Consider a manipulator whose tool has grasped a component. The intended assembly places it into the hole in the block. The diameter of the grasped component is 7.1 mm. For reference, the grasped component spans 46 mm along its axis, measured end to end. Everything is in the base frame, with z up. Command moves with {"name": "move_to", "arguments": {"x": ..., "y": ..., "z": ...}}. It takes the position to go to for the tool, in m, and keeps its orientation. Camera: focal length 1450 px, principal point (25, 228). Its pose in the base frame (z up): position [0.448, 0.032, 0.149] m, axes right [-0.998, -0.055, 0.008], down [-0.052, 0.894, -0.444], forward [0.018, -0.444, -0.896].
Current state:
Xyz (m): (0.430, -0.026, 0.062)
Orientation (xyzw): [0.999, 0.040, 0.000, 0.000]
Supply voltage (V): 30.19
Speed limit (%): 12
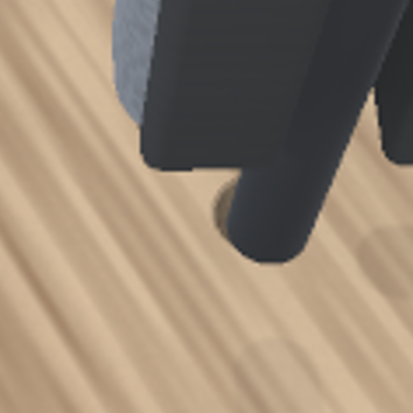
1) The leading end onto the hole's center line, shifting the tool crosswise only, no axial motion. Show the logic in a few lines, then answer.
Now at (0.430, -0.026, 0.062)
Move by (0.000, -0.004, 0.000)
x: 0.430 + 0.000 = 0.430
y: -0.026 - 0.004 = -0.030
z: 0.062 + 0.000 = 0.062
Final answer: {"name": "move_to", "arguments": {"x": 0.430, "y": -0.030, "z": 0.062}}
